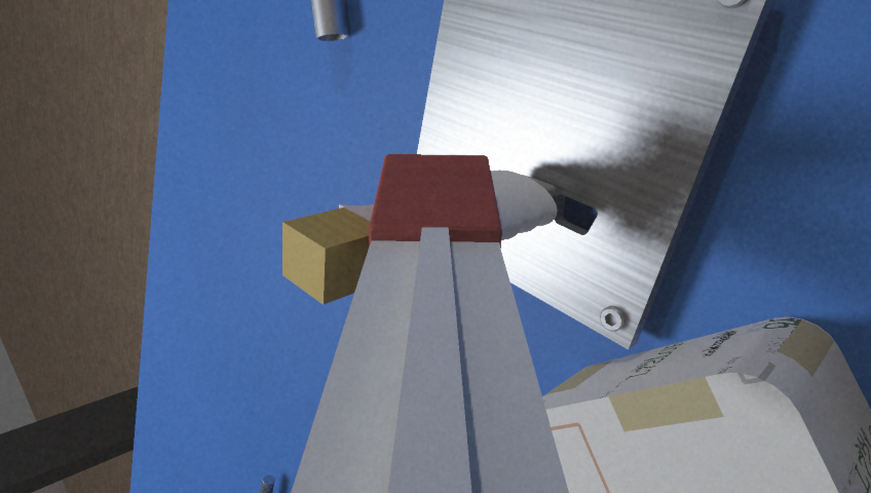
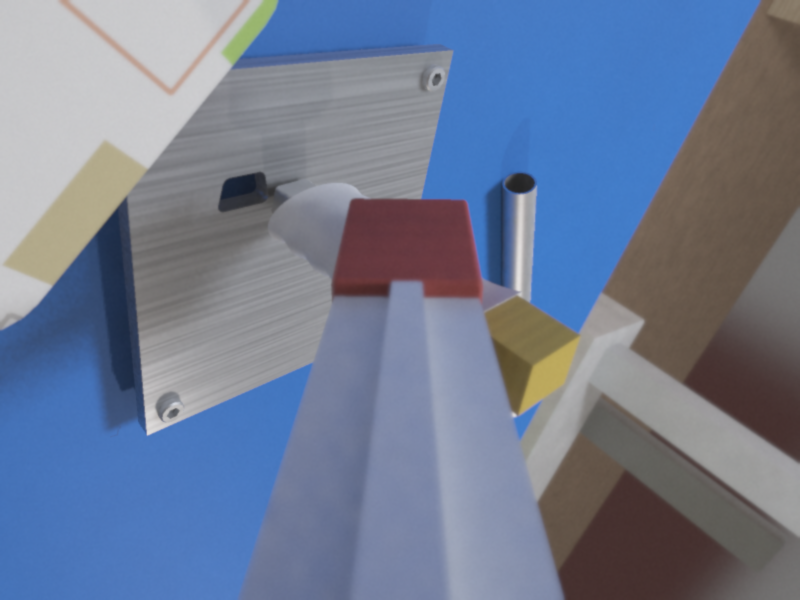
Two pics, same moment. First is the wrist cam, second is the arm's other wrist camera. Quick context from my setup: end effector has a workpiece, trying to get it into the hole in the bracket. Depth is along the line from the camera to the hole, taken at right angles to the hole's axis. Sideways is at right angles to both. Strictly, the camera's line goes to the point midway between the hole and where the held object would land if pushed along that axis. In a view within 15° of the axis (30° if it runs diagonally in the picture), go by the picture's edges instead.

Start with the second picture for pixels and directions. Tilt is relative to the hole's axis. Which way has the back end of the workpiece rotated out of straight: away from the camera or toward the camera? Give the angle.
Toward the camera, 2°
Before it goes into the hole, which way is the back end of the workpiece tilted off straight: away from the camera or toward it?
The back end is tilted 2° toward the camera.
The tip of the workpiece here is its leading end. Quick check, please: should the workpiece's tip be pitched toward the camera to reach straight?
Yes
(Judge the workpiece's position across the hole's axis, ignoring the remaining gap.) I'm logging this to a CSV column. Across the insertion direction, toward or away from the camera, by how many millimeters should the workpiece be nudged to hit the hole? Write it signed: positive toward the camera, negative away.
9.0
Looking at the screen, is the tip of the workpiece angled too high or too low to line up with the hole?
Too low
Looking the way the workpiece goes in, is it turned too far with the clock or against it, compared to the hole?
Against it
